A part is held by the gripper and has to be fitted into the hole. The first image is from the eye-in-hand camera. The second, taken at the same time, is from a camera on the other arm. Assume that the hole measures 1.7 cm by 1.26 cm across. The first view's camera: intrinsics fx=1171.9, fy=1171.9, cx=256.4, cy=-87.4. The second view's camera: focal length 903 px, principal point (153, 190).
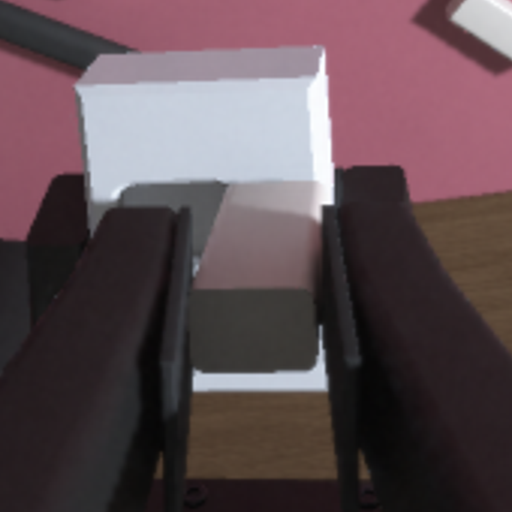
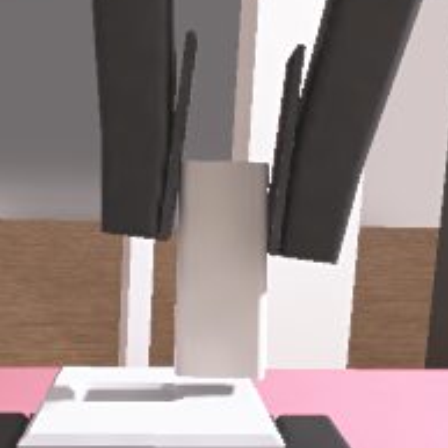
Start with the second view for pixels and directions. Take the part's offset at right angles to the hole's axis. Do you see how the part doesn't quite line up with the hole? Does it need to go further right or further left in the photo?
It needs to go further left.

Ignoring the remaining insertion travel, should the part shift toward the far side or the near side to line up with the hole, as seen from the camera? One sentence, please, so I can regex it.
It should shift toward the near side.

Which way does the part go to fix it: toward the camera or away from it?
Toward the camera, 2.9 mm.

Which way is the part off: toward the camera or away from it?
Away from the camera, 2.9 mm.

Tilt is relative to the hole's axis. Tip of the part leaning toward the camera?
Yes
